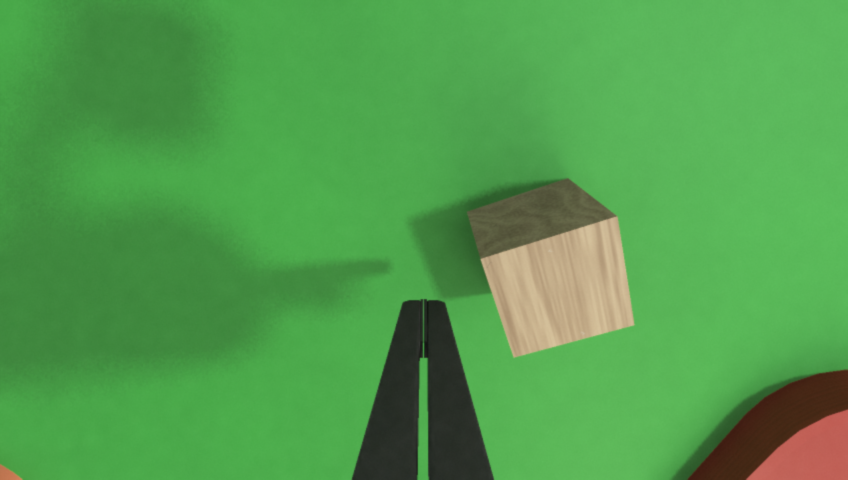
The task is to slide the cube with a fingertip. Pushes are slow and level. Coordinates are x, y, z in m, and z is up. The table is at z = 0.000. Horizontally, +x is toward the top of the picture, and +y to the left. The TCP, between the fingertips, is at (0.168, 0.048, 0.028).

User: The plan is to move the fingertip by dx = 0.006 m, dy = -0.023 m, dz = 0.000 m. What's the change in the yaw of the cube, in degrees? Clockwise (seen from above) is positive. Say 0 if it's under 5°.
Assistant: 0

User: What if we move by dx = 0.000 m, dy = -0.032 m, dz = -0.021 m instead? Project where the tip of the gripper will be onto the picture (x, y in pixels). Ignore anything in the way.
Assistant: (519, 269)
